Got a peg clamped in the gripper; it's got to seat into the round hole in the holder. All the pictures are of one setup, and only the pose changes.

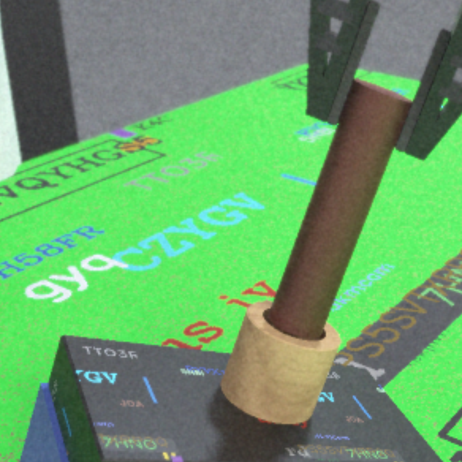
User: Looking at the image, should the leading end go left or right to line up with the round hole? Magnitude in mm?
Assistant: 0.1 mm left

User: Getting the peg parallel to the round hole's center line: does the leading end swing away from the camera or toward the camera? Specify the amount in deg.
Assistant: 0°

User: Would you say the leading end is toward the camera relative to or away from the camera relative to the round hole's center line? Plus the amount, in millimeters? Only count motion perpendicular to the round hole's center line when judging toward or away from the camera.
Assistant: 0.0 mm

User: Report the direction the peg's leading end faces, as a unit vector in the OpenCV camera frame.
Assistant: [-0.35, 0.87, 0.34]

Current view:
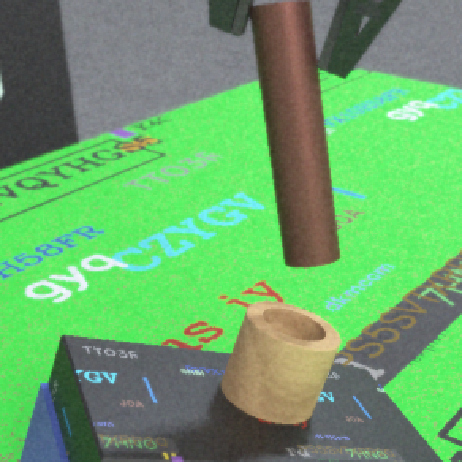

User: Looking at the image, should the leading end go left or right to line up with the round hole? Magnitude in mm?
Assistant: 1.3 mm right

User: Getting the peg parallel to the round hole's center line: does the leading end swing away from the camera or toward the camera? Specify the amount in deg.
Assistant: 1° away

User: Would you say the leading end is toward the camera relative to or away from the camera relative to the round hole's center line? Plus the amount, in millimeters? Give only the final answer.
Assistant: 5.2 mm away

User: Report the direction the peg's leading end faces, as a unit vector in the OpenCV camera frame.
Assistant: [0.11, 0.94, 0.31]

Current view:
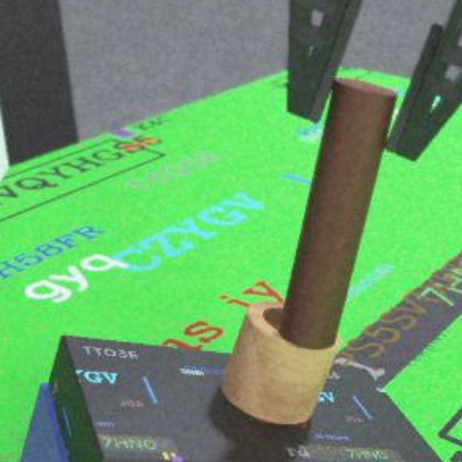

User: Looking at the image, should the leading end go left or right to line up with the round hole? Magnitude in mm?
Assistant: 3.5 mm left

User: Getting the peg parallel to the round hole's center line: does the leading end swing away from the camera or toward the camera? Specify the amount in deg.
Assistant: 3° toward

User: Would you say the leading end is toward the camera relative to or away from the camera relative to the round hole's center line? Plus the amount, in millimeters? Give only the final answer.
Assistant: 6.2 mm toward

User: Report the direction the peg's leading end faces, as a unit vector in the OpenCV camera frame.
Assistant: [-0.23, 0.89, 0.39]
